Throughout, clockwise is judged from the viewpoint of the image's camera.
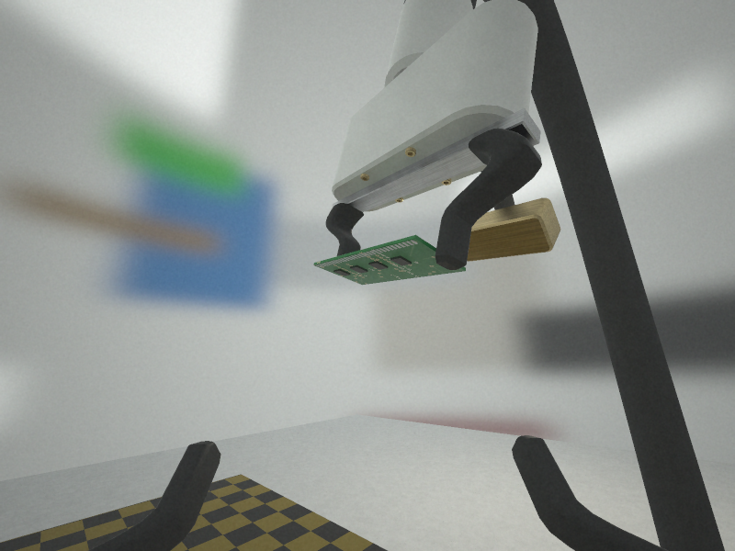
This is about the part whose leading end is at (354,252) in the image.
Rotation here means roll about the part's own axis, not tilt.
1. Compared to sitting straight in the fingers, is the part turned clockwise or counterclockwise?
counterclockwise
